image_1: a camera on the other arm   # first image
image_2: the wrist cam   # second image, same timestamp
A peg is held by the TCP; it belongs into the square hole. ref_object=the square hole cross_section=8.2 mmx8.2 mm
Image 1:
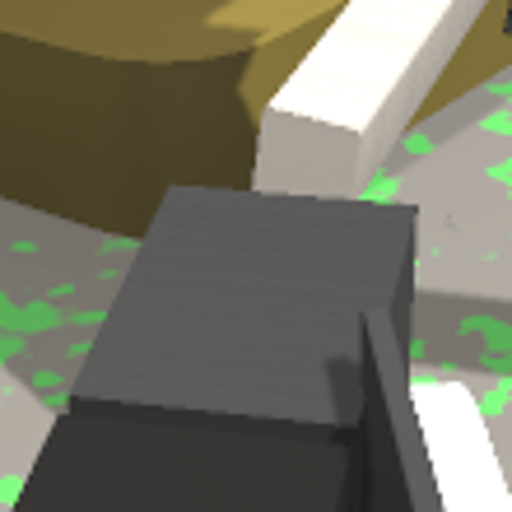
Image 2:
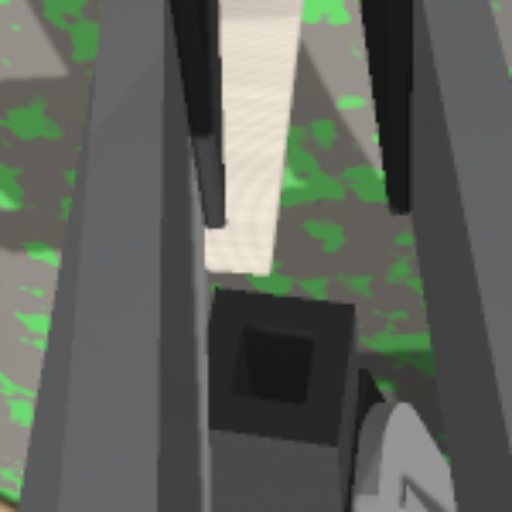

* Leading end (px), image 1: (305, 164)
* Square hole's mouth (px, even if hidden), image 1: (292, 301)
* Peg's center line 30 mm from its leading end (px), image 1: (408, 21)
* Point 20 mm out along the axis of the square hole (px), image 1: (341, 160)
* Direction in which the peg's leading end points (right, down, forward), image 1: [-0.36, 0.56, -0.74]
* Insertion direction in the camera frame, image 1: [-0.24, 0.62, -0.75]
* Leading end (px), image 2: (233, 237)
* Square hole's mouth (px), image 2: (273, 363)
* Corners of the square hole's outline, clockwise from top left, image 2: (243, 323), (316, 332), (305, 405), (229, 394)
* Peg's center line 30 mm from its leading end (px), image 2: (252, 32)
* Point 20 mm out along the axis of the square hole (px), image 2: (261, 258)
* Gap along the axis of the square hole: 21.2 mm
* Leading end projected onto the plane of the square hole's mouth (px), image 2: (248, 348)
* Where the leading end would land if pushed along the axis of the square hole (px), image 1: (248, 313)

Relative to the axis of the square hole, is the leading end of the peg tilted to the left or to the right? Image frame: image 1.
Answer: Left

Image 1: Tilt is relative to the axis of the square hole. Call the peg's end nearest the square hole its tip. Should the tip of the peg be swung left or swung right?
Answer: It should be swung right.

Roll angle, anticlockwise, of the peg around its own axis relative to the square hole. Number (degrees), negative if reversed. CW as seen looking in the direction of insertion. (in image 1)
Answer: 7

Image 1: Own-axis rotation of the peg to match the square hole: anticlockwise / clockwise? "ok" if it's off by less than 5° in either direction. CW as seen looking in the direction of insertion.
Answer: Clockwise

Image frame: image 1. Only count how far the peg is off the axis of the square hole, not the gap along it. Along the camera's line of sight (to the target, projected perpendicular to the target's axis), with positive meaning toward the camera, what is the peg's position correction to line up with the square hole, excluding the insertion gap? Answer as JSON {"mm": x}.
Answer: {"mm": 2.0}

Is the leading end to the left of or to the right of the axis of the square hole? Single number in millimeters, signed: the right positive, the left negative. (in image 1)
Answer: -2.4
